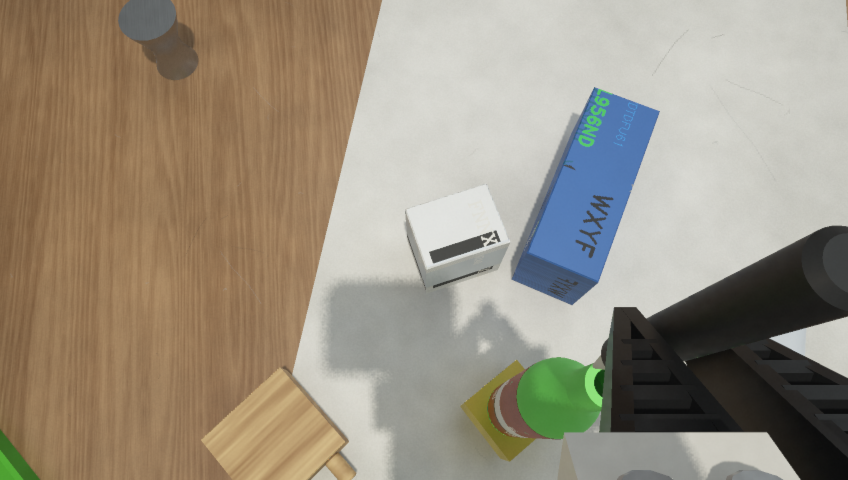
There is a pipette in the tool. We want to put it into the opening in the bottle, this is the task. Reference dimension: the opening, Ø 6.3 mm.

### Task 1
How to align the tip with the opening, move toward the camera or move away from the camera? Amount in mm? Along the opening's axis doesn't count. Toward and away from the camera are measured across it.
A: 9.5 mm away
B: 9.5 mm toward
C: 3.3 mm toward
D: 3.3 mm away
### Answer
D
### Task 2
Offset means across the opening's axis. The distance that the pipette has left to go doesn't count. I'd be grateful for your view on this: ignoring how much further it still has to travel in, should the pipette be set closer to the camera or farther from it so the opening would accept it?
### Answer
farther
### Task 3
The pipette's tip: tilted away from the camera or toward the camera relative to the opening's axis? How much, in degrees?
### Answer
0 deg
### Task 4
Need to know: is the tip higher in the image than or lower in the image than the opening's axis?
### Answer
higher
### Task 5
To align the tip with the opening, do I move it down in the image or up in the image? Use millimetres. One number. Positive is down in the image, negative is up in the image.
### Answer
4.1
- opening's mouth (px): (609, 384)
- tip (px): (594, 366)
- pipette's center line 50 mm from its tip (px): (718, 318)
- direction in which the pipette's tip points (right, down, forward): [0.00, 0.32, 0.95]
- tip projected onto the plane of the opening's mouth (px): (586, 369)
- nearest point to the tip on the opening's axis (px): (618, 381)
